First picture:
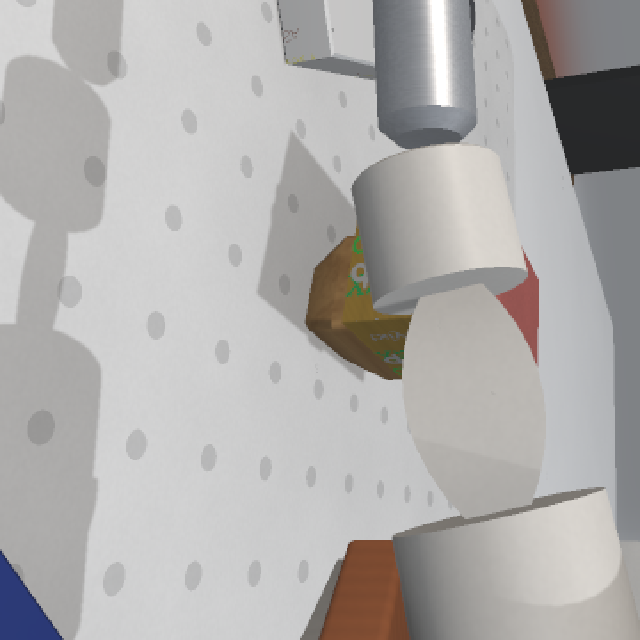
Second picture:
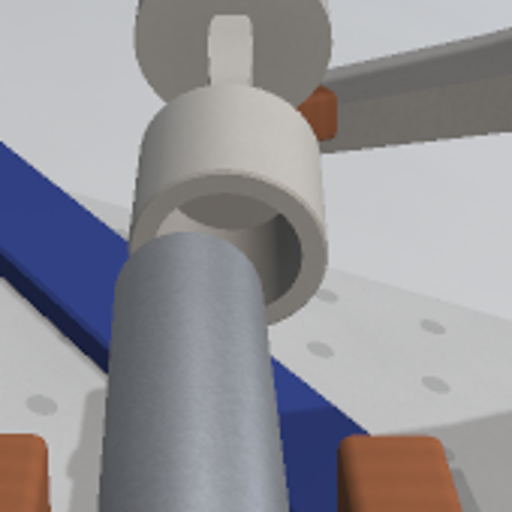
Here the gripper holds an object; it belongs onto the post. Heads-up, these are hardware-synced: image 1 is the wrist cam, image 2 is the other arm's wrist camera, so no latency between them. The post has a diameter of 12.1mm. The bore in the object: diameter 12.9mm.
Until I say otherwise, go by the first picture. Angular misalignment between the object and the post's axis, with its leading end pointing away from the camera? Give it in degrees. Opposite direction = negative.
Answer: +4
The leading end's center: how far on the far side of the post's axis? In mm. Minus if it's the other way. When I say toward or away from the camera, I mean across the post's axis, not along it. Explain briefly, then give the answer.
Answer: The first picture: leading end at [425, 175], post at [428, 140]
The second picture: leading end at [227, 254], post at [188, 286]
Let g be the gap along the axis, d the offset away from the first picture's camera, and s the offset to the right in the first picture
s ≈ -0.5 mm
In the first picture it looks 4.0 mm out along the axis: 0.94 g + 0.34 d = 4.0
In the second picture it looks 3.4 mm across the axis (right is positive): -1.0 d - 0.1 s = 3.4
Solving: g = 5.5 mm, d = -3.4 mm
Final answer: -3.4
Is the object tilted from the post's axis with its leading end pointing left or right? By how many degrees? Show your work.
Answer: Leading end at [425, 175]
30 mm back along its center line: [483, 438]
If it were straight, that would be at [440, 445]
The difference has a component of 43.0 px right
At about 9.5 px/mm, that's 43.0 / 9.5 = 4.5 mm
Its back end leans asin(4.5 / 30) = 9° that way, so its leading end points left
Final answer: 9° left
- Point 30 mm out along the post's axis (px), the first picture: [442, 393]
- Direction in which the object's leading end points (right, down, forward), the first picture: [-0.21, -0.93, 0.29]
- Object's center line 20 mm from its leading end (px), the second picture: [230, 127]
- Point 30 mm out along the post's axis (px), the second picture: [185, 135]
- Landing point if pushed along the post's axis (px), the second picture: [230, 288]
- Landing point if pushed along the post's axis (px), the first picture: [423, 130]
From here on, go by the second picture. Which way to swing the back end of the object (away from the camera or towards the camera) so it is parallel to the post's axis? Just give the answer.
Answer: Away
